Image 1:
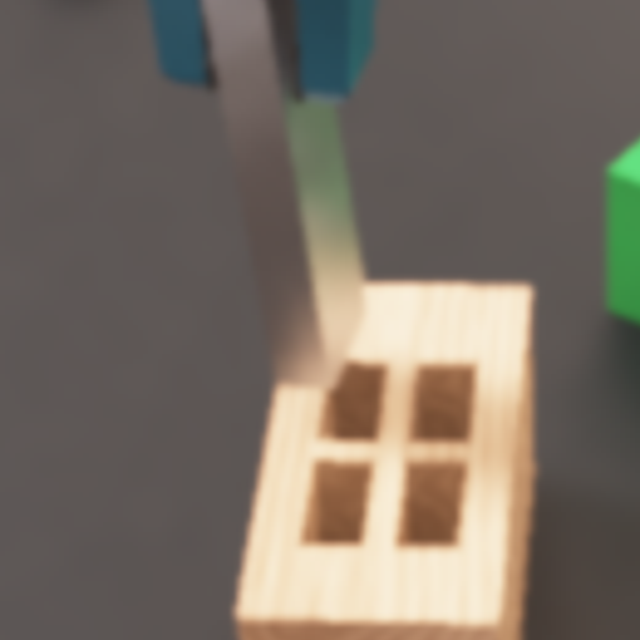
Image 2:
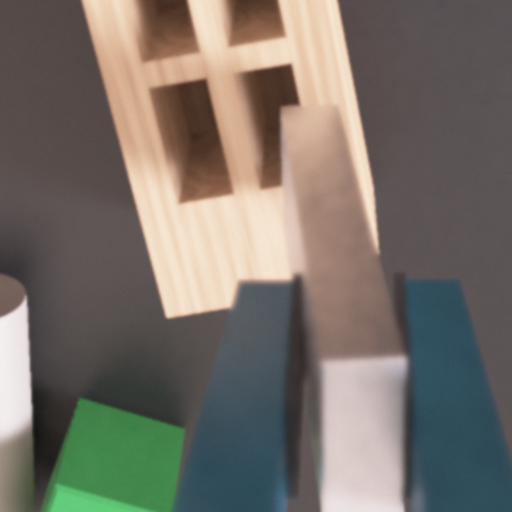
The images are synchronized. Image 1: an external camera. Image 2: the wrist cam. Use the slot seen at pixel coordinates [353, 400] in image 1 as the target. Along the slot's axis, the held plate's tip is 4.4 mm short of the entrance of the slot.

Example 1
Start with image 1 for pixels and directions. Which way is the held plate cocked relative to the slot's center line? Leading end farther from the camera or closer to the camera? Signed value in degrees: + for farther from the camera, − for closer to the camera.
-1
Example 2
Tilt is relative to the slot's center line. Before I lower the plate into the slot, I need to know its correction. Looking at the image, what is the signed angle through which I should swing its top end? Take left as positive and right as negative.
-5°
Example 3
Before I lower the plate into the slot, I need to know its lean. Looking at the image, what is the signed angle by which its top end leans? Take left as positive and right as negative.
5°
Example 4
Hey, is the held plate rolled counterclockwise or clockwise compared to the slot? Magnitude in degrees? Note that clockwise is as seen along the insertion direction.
10° clockwise
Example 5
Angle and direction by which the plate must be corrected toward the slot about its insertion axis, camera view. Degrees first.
10° counterclockwise
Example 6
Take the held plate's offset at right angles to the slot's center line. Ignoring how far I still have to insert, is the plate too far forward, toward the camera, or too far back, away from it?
It's too far back.
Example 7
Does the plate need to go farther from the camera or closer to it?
Closer to the camera, by 4.3 mm.
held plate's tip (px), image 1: (322, 350)
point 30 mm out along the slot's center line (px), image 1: (337, 178)
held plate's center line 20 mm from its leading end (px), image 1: (297, 203)
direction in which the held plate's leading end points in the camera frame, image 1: [0.09, 0.70, 0.71]
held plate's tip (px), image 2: (310, 165)
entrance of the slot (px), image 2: (275, 127)
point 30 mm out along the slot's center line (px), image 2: (267, 240)
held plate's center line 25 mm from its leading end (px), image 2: (328, 259)
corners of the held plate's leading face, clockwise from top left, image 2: (280, 106), (338, 103), (338, 221), (283, 224)
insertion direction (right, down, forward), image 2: [-0.02, -0.37, 0.93]
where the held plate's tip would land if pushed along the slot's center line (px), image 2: (310, 150)
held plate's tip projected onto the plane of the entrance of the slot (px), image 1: (325, 380)
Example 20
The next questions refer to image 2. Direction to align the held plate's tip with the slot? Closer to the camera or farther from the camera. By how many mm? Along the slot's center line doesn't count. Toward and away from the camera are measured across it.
2.9 mm closer
